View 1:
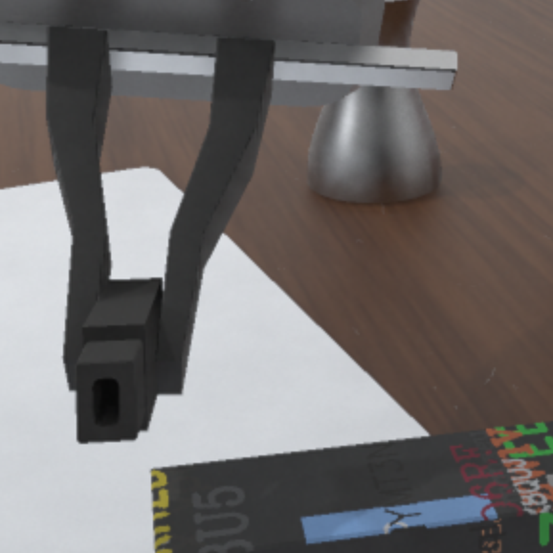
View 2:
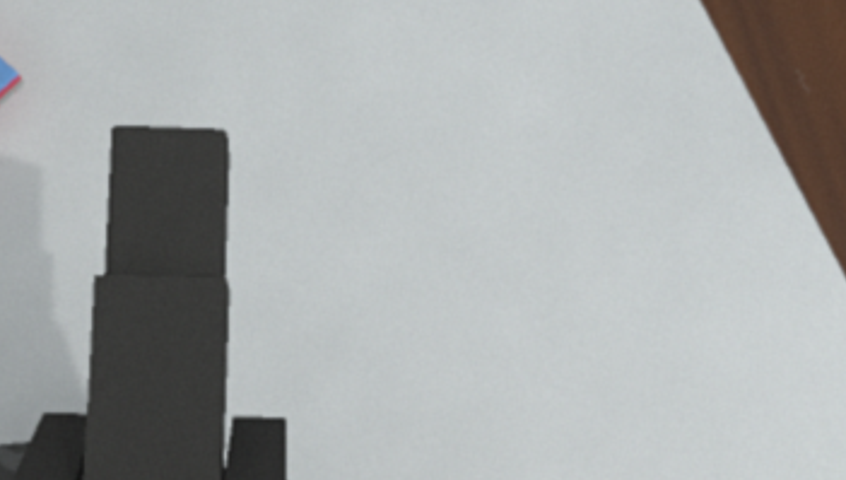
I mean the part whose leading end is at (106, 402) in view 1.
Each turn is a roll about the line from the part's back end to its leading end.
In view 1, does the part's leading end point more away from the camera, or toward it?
Toward

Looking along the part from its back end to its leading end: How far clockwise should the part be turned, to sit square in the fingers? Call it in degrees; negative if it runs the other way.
-5

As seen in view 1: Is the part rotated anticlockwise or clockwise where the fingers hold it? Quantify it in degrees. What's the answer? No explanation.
Anticlockwise, 5°

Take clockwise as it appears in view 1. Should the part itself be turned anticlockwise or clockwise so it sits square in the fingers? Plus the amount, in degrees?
Clockwise, 5°
